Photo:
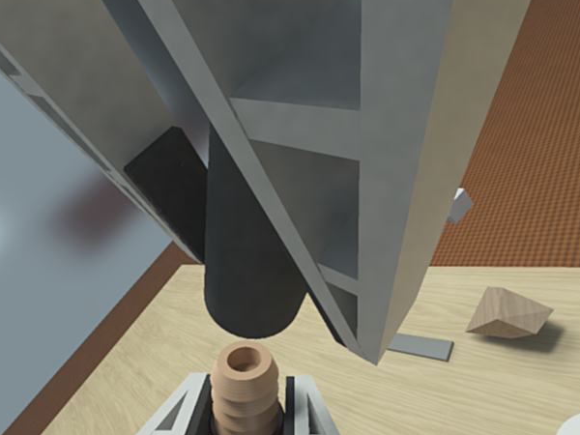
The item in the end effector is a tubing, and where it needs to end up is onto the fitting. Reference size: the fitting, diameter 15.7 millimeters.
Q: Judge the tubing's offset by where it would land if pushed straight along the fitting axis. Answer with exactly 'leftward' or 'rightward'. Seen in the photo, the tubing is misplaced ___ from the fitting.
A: rightward
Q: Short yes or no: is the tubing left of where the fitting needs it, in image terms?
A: No
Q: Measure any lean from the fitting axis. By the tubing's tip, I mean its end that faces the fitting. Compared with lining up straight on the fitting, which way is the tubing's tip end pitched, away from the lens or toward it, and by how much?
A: Away from the lens, 27.5°
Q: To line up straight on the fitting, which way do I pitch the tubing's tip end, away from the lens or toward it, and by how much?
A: Toward the lens, 27.5°
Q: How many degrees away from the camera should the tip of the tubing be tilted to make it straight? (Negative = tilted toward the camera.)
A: -27.5°
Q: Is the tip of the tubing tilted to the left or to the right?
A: The tip is tilted to the left.
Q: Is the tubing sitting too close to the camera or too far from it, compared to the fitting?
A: Too close
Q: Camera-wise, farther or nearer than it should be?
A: Nearer
